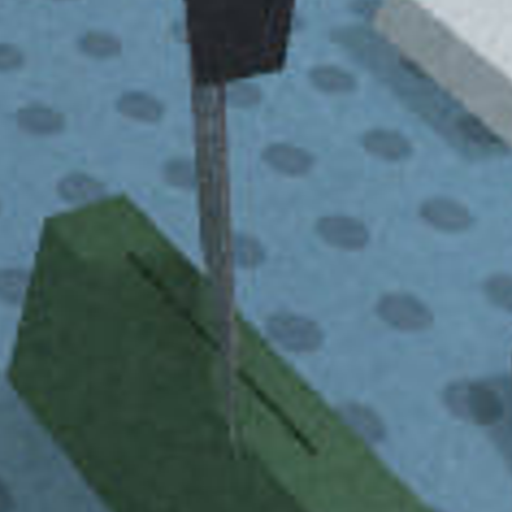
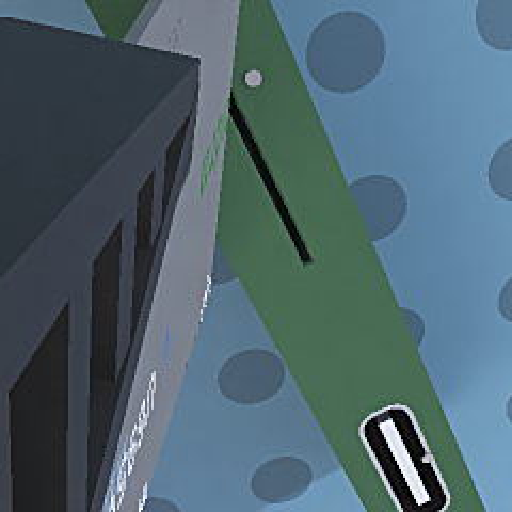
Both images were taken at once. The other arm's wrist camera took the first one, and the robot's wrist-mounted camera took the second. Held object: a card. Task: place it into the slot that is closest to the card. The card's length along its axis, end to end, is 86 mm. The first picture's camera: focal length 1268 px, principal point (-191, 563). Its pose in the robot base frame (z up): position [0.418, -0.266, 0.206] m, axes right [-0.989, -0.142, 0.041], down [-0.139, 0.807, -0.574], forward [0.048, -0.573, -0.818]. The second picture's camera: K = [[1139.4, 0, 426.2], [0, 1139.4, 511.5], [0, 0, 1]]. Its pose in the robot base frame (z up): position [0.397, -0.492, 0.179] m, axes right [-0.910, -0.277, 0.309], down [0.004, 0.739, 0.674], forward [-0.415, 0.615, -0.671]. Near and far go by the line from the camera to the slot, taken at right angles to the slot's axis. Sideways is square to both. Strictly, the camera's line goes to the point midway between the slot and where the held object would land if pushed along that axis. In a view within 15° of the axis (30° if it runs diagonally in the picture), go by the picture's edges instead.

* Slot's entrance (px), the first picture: (217, 347)
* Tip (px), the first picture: (219, 341)
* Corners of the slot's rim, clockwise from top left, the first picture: (130, 257), (135, 255), (314, 447), (308, 449)
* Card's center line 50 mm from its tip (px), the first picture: (205, 102)
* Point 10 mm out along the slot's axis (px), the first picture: (234, 305)
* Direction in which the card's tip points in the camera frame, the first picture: [0.29, 0.57, 0.77]
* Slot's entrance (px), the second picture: (224, 90)
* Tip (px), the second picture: (226, 97)
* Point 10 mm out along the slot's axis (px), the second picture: (241, 128)
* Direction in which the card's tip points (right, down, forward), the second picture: [0.01, -0.65, 0.76]
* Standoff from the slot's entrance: 1.5 mm
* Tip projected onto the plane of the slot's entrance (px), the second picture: (223, 92)
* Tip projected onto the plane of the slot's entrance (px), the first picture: (217, 347)
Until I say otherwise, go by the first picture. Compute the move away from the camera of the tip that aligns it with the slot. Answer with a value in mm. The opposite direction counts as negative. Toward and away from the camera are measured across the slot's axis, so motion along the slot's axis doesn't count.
0.2
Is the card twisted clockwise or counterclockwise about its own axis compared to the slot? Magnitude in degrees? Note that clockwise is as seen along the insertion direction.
Clockwise, 31°
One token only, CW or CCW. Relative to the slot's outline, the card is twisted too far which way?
CW
